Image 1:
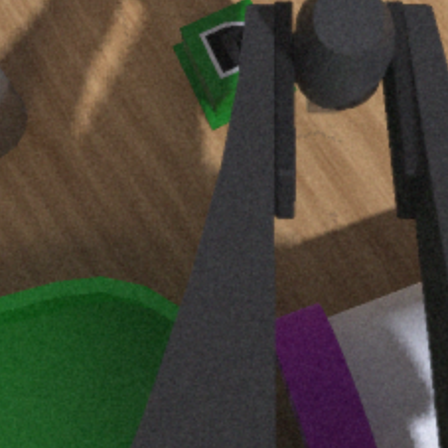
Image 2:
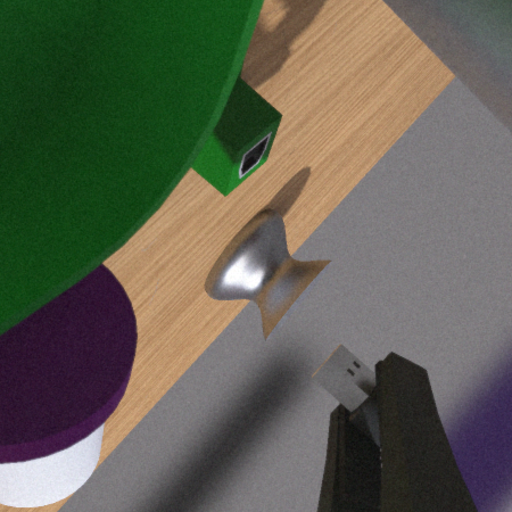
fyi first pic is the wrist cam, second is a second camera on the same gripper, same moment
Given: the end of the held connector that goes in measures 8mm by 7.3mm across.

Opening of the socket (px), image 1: (232, 46)
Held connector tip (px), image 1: (331, 85)
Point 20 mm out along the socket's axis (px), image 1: (228, 7)
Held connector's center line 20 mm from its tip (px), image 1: (341, 47)
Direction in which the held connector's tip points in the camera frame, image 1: [0.00, 0.32, 0.95]
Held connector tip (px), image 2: (324, 361)
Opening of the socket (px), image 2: (253, 157)
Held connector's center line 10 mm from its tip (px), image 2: (359, 391)
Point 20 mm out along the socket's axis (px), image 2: (321, 216)
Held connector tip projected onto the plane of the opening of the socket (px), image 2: (174, 235)
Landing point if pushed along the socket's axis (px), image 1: (315, 151)
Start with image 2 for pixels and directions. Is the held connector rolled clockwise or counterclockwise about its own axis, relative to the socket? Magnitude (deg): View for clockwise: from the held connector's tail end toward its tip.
Clockwise, 26 degrees
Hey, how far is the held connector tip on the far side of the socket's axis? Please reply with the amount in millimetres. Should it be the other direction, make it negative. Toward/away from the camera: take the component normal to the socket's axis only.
-9.8
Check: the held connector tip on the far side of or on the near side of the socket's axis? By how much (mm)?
Near side, 9.8 mm
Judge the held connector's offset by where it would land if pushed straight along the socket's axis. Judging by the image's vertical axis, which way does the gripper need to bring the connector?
Up
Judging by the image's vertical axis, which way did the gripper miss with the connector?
Down
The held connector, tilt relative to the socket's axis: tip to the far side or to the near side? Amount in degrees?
Far side, 3 degrees
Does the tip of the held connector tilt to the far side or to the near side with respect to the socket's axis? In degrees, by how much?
Far side, 3 degrees
